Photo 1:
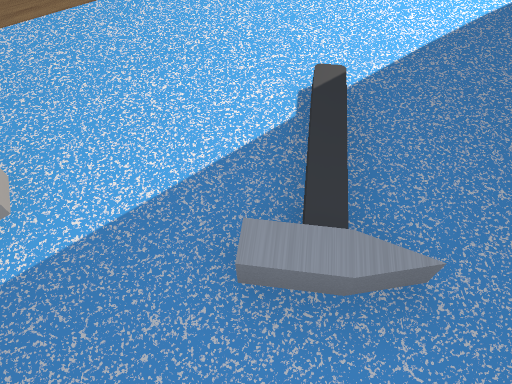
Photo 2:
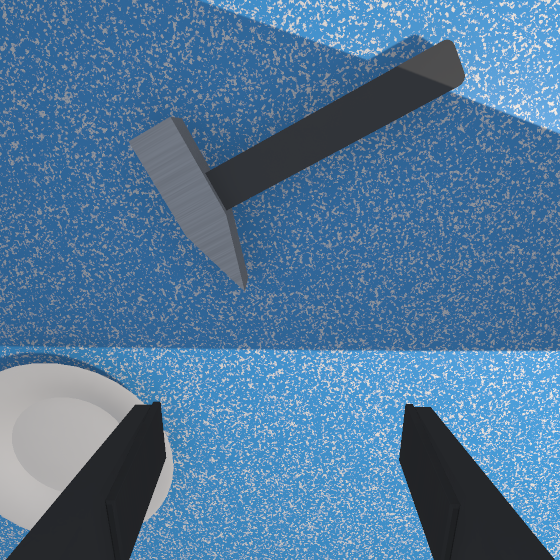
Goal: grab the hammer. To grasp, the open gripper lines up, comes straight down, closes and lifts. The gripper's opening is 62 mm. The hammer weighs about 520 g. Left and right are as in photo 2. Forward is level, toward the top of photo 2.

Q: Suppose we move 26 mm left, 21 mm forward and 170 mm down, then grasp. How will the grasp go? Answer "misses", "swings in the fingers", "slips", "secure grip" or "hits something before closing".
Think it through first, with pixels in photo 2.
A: Open fingertips: (191, 220) and (291, 221)
Their height above the table: 9 mm
Way in: a finger hits the hammer at (183, 212).
Answer: hits something before closing
